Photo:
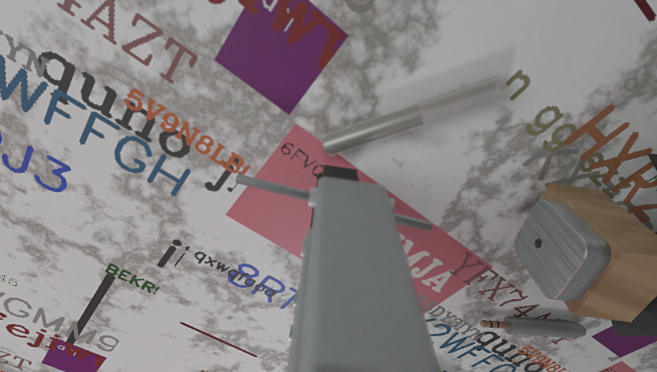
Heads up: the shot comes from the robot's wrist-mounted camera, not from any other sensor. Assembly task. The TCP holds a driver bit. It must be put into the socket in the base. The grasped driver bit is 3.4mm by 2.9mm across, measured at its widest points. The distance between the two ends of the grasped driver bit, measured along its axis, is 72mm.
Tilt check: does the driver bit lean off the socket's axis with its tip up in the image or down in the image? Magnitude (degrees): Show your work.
Tip at x=431, y=227
50 mm back along its center line: x=298, y=193
If it were straight, that would be at x=295, y=208
The difference has a component of 15.3 px up in the image
At about 2.82 px/mm, that's 15.3 / 2.82 = 5.4 mm
Its back end leans asin(5.4 / 50) = 6° that way, so its tip points down in the image
=> 6° down
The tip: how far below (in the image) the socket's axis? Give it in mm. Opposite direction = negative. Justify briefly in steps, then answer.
Tip at x=431, y=227, socket at x=538, y=243
Gap along the axis ≈ 41.5 mm
Pushed straight in, it lands at x=539, y=241
Its miss has a component of 1.9 px up in the image
Scale that way ≈ 2.69 px/mm
Offset = 1.9 / 2.69 = 0.7 mm
=> -0.7
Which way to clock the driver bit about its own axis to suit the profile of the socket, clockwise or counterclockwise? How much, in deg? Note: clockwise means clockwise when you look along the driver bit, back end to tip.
Hard to tell from this view: probably between 32° clockwise and 5° counterclockwise. I'd look again from closer, or from another side.
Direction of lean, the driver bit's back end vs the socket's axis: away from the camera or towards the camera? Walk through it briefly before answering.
If it were straight, the driver bit would be seen about 69° from end-on
It's seen about 67° from end-on
Its back end leans 69 - 67 = 2° towards the camera, so its tip points away from the camera
=> Towards
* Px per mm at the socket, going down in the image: 2.7
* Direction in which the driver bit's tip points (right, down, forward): [0.97, 0.25, 0.09]
